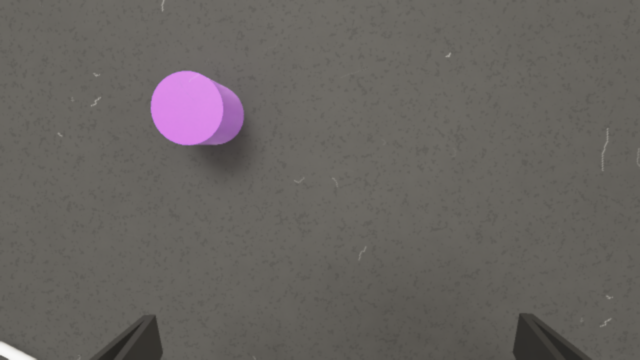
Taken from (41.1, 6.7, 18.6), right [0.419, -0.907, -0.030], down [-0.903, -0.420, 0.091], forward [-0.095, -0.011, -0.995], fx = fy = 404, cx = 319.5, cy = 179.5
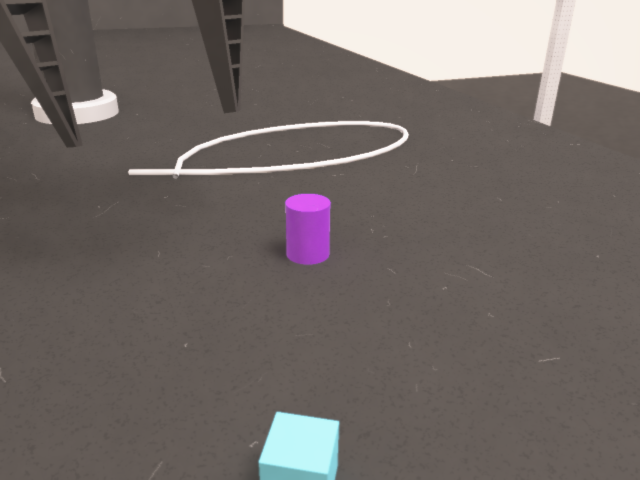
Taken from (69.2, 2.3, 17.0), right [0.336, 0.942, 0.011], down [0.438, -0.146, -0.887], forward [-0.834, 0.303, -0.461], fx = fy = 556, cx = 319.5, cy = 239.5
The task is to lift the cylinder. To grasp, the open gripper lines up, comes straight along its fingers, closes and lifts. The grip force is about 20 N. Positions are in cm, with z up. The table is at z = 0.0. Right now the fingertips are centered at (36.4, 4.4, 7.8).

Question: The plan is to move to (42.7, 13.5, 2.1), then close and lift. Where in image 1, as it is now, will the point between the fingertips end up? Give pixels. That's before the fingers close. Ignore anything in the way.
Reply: (195, 37)

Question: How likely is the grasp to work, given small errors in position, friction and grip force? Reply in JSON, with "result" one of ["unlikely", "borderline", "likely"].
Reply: {"result": "unlikely"}

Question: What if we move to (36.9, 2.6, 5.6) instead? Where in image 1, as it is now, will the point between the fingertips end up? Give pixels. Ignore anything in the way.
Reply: (391, 311)
